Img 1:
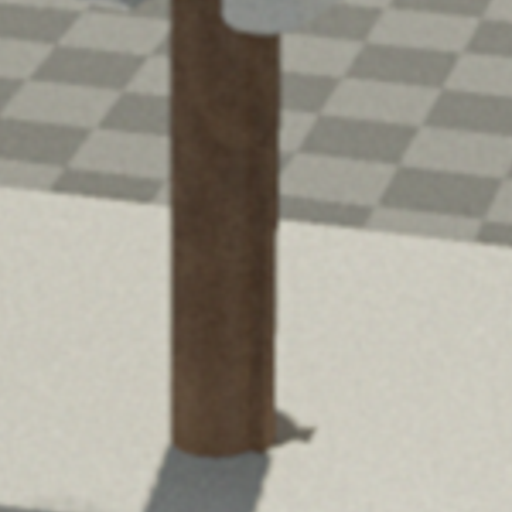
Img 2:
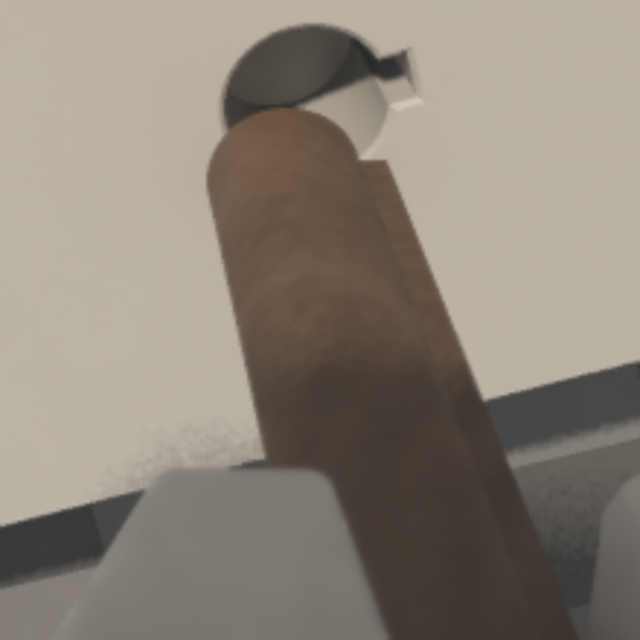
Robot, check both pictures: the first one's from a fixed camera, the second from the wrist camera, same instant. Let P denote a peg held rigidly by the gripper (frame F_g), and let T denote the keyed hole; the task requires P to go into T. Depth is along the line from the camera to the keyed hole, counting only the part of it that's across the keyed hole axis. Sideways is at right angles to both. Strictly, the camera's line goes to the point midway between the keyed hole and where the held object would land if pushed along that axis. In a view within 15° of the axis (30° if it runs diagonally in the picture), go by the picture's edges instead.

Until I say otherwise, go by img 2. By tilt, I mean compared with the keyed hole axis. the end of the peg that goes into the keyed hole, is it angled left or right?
right
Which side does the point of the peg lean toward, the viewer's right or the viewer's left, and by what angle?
The viewer's right, 2.5°
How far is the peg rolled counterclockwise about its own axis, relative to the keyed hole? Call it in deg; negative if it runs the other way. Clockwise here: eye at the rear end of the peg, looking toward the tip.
-16.2
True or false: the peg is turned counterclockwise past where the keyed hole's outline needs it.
False
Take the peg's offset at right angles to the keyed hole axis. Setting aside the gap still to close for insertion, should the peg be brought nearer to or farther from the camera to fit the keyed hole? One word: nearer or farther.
nearer
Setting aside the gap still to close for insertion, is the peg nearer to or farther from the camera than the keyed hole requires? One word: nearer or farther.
farther
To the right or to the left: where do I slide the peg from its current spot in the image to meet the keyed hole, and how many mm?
To the right, 2 mm
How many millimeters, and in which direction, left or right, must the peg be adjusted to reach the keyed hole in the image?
2 mm, right
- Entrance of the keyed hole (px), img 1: [248, 426]
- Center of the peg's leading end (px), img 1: [215, 437]
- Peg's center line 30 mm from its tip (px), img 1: [218, 95]
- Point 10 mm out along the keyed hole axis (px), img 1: [255, 318]
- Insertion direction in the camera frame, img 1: [0.04, 0.85, 0.52]
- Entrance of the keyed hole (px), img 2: [307, 105]
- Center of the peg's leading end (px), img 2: [283, 177]
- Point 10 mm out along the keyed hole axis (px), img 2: [347, 193]
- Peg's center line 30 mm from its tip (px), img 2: [384, 524]
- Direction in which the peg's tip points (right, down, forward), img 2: [0.04, -0.40, 0.92]
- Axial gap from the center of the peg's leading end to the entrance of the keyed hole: 0 mm
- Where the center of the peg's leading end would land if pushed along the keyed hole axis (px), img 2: [282, 175]
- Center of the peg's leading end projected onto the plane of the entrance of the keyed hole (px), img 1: [215, 440]
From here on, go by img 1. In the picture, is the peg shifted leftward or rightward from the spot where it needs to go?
It's shifted leftward.
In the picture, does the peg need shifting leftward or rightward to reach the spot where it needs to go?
It needs shifting rightward.
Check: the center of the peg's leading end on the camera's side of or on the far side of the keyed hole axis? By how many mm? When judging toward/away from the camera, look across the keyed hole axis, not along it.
Camera's side, 3 mm
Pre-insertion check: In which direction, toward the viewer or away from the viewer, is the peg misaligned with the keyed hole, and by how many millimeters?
Toward the viewer, 3 mm
